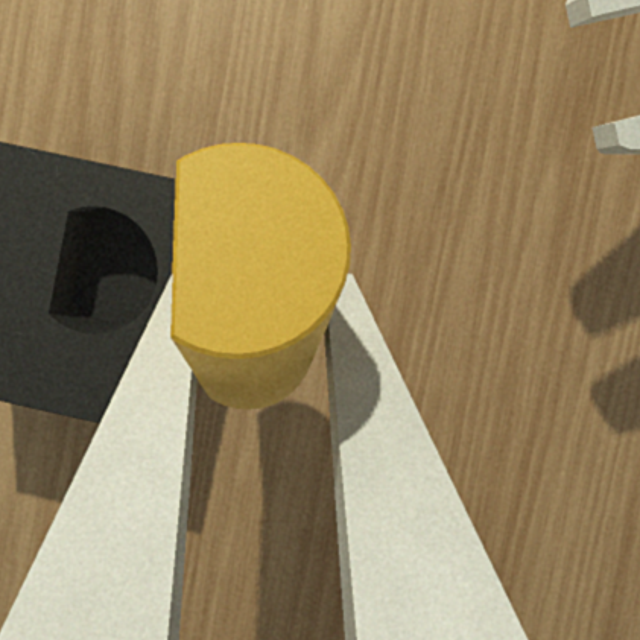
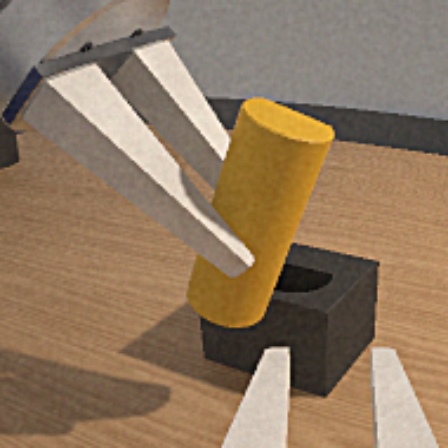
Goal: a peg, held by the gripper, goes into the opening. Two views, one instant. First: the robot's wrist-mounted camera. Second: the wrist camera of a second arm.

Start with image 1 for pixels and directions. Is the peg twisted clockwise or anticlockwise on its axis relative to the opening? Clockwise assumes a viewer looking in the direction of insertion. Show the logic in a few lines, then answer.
Across its leading end, its midline runs from (199, 342) to (297, 342)
Matched to the opening, that would run from (200, 332) to (296, 353)
So it's rolled about 12° anticlockwise
Answer: Anticlockwise
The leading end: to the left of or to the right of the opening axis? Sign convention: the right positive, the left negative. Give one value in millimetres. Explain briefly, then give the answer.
Leading end at (248, 342), opening at (94, 270)
Gap along the axis ≈ 5.8 mm
Pushed straight in, it lands at (249, 338)
Its miss has a component of 155.0 px to the right
Scale that way ≈ 3.78 px/mm
Offset = 155.0 / 3.78 = 41.0 mm
Answer: 41.0
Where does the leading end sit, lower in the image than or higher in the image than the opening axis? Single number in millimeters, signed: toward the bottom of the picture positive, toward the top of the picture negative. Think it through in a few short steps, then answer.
Leading end at (248, 342), opening at (94, 270)
Gap along the axis ≈ 5.8 mm
Pushed straight in, it lands at (249, 338)
Its miss has a component of 67.3 px toward the bottom of the picture
Scale that way ≈ 3.78 px/mm
Offset = 67.3 / 3.78 = 17.8 mm
Answer: 17.8
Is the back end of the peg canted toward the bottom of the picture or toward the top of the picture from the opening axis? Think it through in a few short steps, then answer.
Leading end at (248, 342)
50 mm back along its center line: (243, 297)
If it were straight, that would be at (231, 391)
The difference has a component of 91.5 px toward the top of the picture
At about 5.24 px/mm, that's 91.5 / 5.24 = 17.5 mm
Its back end leans asin(17.5 / 50) = 20° that way, so its leading end points toward the bottom of the picture
Answer: Up
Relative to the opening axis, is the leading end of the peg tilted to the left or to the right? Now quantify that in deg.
2° left
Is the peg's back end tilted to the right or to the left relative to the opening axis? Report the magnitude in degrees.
2° right
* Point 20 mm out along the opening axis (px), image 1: (71, 277)
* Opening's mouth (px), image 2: (295, 275)
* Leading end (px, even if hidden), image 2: (225, 300)
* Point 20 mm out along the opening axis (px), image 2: (295, 236)
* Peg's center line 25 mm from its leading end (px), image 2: (241, 252)
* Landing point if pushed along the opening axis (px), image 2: (226, 313)
